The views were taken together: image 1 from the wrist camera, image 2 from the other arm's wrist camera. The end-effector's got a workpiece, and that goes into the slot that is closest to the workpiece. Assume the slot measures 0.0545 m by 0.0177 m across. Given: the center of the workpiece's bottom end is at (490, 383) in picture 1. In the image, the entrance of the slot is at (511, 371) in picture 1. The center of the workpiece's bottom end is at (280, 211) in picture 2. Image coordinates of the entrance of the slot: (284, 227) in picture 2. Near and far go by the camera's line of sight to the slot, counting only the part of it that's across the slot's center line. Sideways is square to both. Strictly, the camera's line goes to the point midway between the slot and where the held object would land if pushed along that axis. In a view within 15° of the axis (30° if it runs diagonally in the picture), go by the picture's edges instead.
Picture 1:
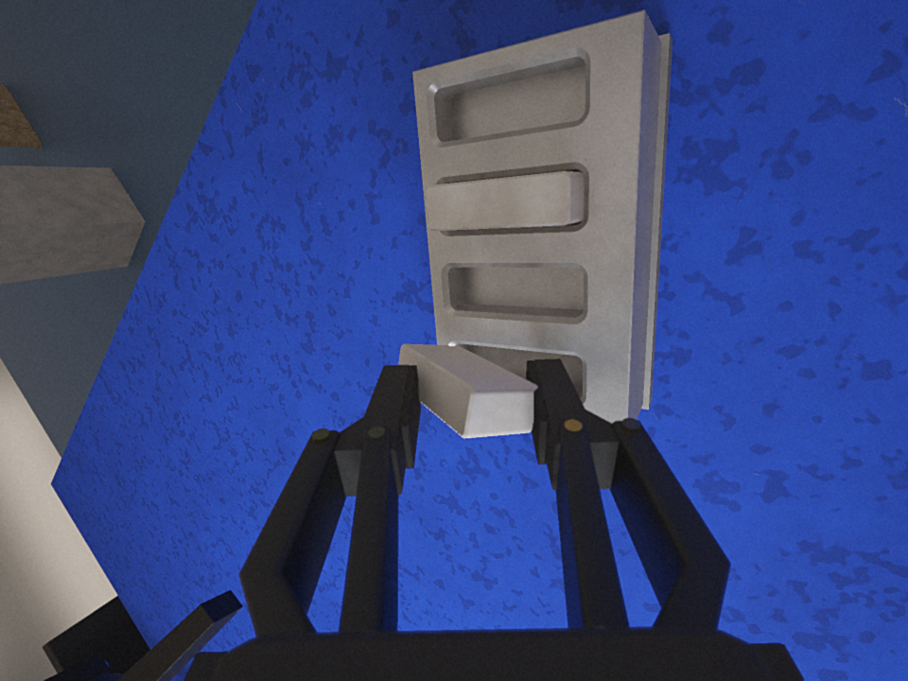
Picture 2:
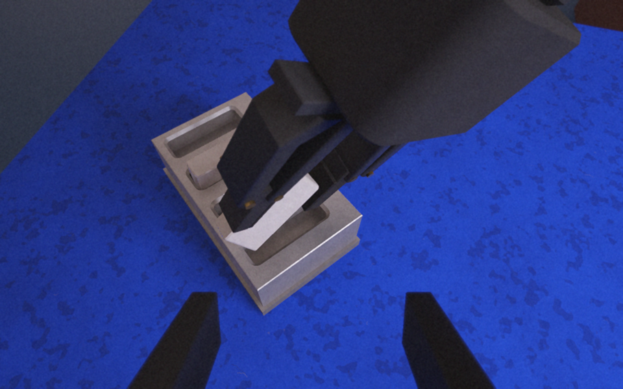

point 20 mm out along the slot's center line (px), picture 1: (489, 391)
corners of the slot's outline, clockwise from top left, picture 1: (450, 344), (581, 358), (581, 403), (454, 383)
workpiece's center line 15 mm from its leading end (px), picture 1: (454, 384)
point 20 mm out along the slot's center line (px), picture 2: (283, 212)
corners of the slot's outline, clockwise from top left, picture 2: (238, 242), (311, 194), (328, 213), (255, 264)
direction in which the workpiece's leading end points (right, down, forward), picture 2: [0.52, 0.35, 0.78]
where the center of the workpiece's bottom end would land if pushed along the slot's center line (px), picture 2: (282, 225)
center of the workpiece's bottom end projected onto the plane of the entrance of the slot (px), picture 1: (510, 367)
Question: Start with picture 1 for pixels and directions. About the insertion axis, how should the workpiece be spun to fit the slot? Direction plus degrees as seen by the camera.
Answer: CCW 5°
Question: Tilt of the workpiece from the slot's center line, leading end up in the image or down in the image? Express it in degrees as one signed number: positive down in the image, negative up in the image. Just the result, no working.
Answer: +31
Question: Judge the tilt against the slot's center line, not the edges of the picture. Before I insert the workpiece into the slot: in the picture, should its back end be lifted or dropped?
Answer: Dropped
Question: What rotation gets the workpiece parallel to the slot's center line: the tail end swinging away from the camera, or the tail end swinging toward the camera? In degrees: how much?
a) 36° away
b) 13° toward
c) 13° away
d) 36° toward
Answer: b
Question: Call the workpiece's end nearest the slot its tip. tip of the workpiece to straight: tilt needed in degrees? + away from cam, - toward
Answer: +13°
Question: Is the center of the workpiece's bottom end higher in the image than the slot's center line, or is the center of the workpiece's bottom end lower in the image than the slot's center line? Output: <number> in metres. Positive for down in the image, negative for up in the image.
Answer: -0.0017
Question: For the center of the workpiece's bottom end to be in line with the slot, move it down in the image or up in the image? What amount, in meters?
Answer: 0.0017 m down
